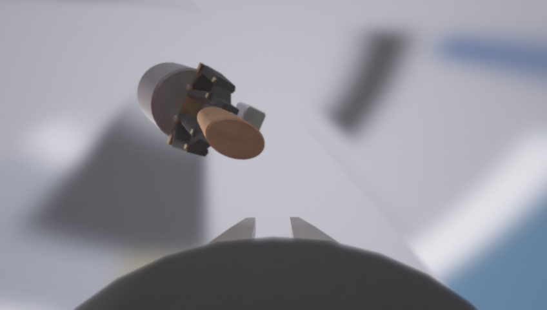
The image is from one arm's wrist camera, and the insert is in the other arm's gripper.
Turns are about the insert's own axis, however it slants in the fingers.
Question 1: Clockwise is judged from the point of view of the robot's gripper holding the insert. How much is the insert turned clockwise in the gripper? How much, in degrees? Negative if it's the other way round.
3

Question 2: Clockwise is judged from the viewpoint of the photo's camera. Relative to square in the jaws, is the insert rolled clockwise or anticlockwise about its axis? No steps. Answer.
anticlockwise
